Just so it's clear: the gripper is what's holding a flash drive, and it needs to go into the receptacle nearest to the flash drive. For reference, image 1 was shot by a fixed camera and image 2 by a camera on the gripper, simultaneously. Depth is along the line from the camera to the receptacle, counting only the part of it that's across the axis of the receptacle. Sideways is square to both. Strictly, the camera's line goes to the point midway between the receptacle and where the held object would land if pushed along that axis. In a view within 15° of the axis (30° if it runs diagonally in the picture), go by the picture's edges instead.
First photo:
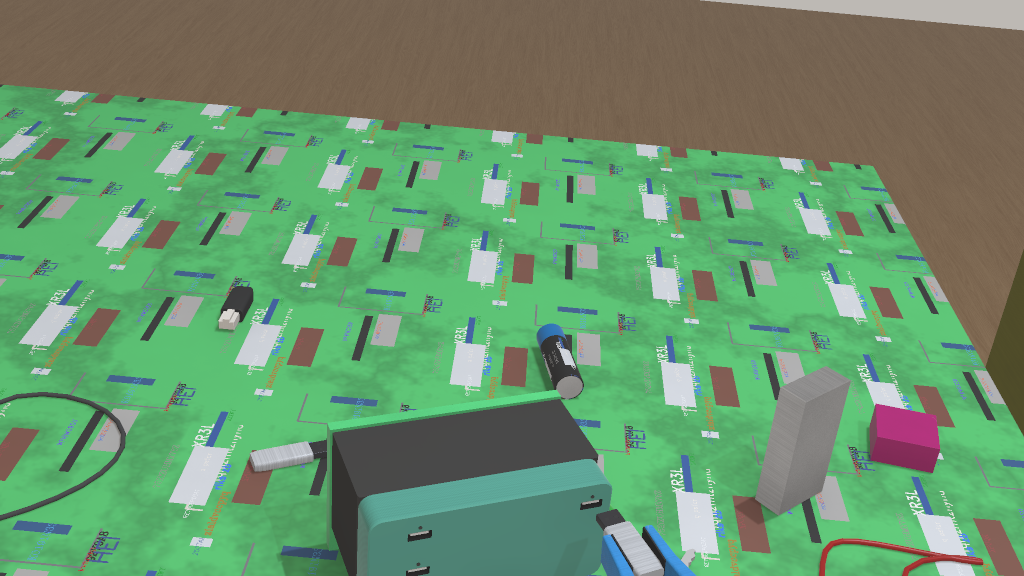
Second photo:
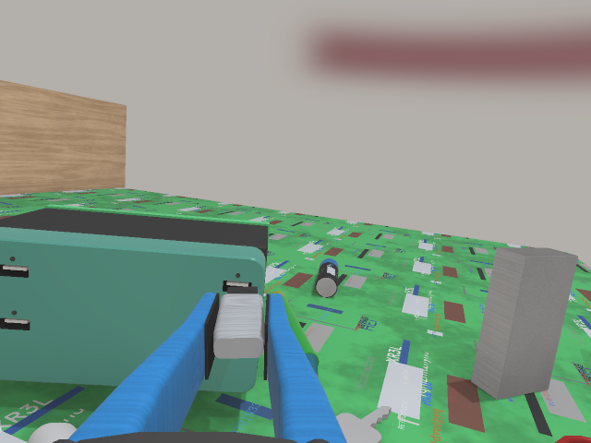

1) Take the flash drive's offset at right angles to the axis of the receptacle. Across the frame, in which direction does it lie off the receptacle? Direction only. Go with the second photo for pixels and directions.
right
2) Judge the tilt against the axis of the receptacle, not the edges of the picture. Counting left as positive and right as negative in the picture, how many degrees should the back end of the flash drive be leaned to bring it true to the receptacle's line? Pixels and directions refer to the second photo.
2°
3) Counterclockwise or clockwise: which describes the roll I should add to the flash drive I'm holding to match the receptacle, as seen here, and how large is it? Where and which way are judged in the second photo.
Clockwise, 4°.
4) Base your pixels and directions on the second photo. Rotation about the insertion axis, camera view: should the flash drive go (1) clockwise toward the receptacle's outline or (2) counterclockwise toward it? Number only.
1
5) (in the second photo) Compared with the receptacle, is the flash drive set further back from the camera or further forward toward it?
Further forward
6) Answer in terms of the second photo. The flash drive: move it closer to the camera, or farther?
Farther
